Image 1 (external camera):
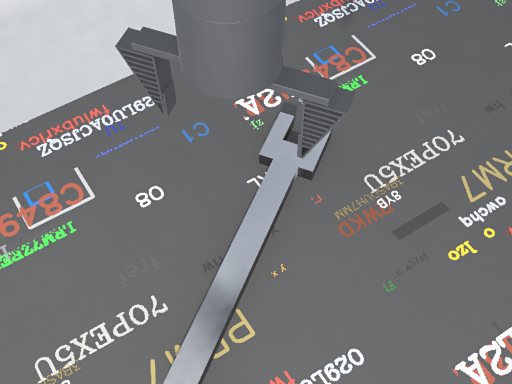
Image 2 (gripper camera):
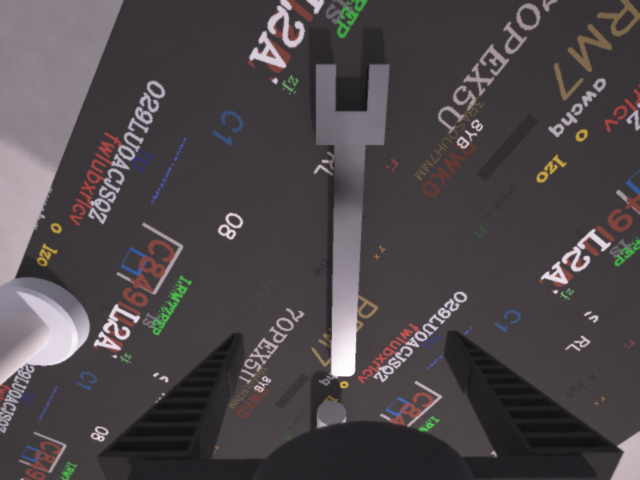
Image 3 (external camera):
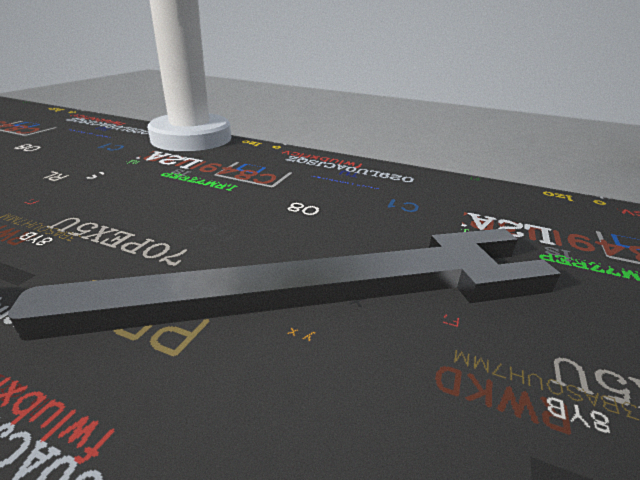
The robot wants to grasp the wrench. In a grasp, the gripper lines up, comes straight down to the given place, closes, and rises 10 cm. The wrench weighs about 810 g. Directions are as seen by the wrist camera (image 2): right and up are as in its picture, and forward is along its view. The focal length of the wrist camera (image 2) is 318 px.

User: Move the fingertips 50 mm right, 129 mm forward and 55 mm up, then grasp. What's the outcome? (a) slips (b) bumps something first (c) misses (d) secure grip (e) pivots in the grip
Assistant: b

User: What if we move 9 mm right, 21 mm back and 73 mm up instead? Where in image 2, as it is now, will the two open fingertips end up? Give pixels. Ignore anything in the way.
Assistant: (253, 180) and (488, 177)

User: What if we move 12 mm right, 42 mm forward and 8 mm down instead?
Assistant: (280, 336) and (437, 334)

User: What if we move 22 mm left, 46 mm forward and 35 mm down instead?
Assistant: (226, 377) and (379, 375)

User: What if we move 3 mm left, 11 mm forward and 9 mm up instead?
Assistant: (243, 319) and (431, 317)

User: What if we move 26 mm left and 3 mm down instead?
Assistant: (188, 350) and (388, 348)

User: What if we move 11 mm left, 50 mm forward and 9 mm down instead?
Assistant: (245, 332) and (396, 331)

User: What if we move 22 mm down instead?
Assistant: (244, 392) and (445, 390)

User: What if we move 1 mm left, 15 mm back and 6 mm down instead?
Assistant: (233, 371) and (457, 369)
